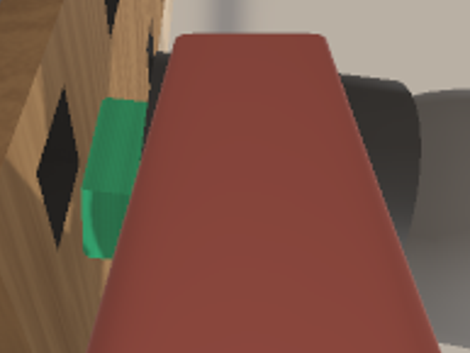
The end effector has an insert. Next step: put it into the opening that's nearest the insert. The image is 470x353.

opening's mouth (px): (60, 167)
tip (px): (92, 176)
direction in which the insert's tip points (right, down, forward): [-0.99, -0.12, -0.09]
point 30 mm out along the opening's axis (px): (290, 171)
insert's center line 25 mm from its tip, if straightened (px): (281, 180)
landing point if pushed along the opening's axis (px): (62, 176)

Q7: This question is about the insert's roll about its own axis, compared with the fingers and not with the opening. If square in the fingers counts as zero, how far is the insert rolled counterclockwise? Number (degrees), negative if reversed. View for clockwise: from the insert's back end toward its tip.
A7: -16

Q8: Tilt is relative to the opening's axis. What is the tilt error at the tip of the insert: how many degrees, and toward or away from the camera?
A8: 5° toward the camera

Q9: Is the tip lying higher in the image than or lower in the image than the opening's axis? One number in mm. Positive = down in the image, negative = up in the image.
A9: 1

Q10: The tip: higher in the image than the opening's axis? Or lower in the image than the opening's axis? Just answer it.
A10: lower

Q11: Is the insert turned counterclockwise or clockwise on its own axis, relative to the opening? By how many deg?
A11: counterclockwise, 3°

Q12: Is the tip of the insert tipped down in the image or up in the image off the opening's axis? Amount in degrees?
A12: up, 5°

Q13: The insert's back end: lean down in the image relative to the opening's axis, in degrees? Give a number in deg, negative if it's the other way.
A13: 5
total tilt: 7°
